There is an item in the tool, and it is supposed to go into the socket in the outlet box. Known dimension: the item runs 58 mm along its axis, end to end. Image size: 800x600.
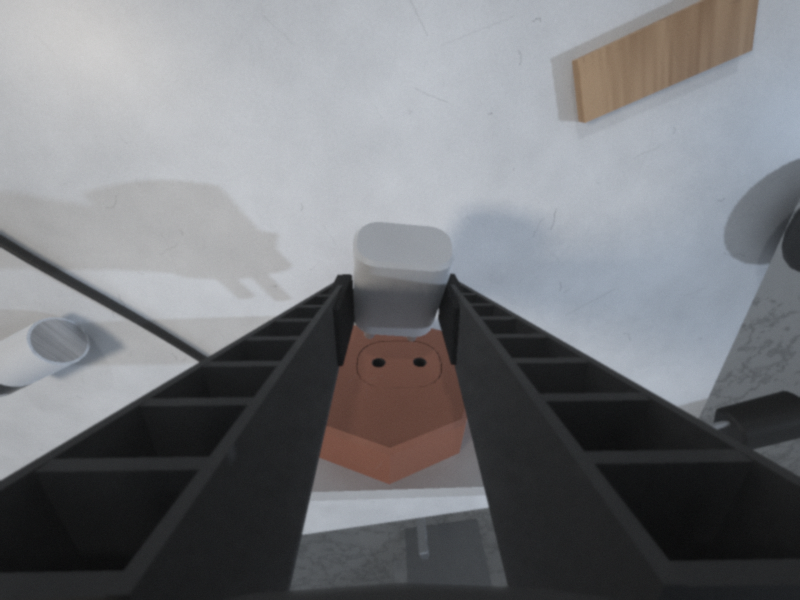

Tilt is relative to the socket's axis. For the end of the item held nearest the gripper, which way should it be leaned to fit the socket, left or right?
left

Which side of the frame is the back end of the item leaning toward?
Right

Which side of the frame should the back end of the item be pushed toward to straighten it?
Left

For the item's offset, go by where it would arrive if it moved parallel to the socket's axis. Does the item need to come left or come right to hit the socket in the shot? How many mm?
Right, 4.4 mm

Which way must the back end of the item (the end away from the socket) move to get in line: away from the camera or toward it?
Away from the camera

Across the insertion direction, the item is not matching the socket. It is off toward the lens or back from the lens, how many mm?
Back from the lens, 4.1 mm.

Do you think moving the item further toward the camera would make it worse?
No

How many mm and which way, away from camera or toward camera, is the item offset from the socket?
4.1 mm away from the camera.
